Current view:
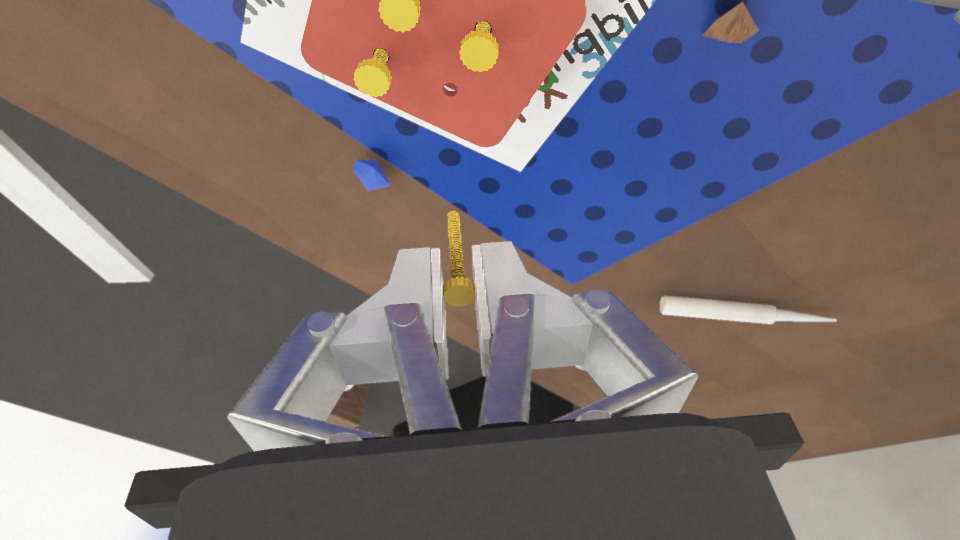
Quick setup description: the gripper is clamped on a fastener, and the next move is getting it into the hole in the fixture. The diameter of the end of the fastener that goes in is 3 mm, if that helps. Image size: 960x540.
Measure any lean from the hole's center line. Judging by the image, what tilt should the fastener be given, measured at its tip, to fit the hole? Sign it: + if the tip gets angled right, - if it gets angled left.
9°

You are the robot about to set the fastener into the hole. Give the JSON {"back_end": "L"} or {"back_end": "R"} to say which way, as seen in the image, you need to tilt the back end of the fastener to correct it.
{"back_end": "L"}

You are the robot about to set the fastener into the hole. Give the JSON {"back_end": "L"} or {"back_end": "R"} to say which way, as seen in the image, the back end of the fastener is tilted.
{"back_end": "R"}

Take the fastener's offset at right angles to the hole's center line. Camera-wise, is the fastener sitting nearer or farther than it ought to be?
farther

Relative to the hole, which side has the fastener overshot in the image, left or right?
Right

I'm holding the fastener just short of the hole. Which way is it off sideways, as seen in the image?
Right.

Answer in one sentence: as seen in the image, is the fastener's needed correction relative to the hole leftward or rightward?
Its needed correction is leftward.

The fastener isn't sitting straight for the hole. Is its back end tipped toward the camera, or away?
Toward

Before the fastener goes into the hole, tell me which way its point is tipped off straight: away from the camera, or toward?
Away

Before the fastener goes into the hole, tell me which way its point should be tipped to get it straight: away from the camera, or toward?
Toward
